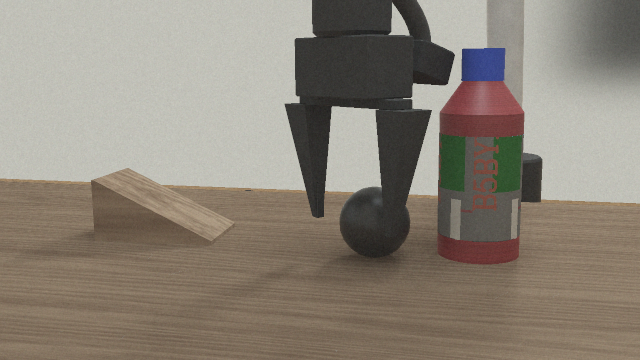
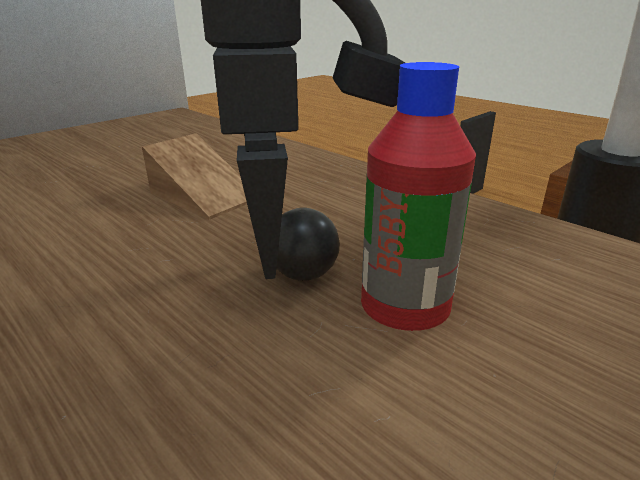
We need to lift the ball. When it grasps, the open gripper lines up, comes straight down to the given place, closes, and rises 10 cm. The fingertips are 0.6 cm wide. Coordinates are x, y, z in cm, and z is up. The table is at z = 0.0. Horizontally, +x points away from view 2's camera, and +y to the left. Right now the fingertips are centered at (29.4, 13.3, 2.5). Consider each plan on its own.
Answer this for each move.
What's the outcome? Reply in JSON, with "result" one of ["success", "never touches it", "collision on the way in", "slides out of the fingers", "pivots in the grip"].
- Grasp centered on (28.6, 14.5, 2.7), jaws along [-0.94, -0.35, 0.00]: {"result": "never touches it"}
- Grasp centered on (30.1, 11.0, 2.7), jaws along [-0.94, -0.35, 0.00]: {"result": "success"}
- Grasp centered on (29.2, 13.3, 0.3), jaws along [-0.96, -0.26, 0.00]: {"result": "slides out of the fingers"}
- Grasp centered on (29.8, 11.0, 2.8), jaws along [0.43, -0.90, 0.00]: {"result": "success"}
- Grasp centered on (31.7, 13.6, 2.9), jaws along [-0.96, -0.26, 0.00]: {"result": "collision on the way in"}
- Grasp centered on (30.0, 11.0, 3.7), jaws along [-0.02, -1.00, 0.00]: {"result": "collision on the way in"}
